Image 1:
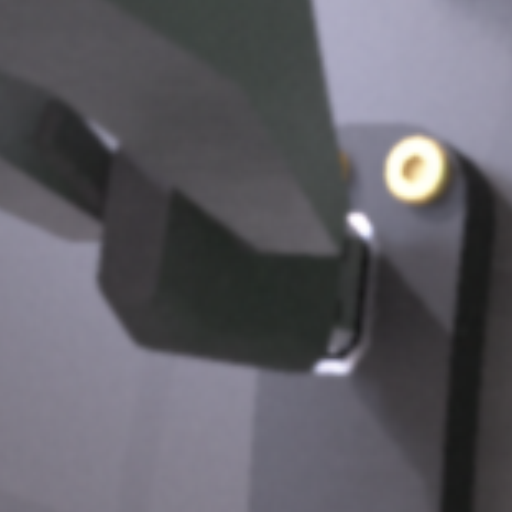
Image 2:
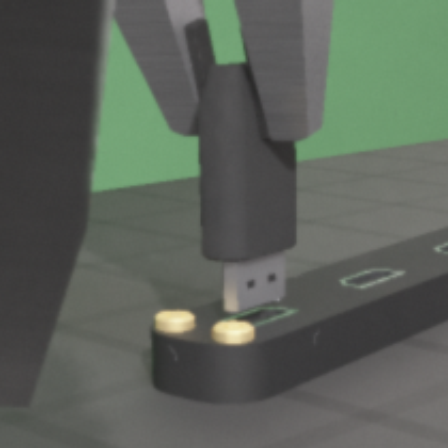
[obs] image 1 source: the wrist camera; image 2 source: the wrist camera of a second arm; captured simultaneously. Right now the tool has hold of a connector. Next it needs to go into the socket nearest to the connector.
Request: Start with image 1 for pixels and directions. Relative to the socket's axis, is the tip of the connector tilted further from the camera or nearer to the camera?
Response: Further
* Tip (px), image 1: [339, 285]
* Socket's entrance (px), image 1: [345, 293]
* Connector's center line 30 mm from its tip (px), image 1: [195, 236]
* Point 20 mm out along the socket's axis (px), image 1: [253, 264]
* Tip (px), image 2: [251, 304]
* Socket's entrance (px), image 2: [255, 317]
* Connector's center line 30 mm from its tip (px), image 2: [247, 124]
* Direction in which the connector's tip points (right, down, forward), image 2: [0.02, 0.93, 0.37]
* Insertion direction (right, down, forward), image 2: [0.00, 0.92, 0.39]
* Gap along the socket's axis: 2 mm
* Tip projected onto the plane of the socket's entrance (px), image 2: [251, 317]
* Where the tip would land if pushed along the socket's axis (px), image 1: [349, 288]
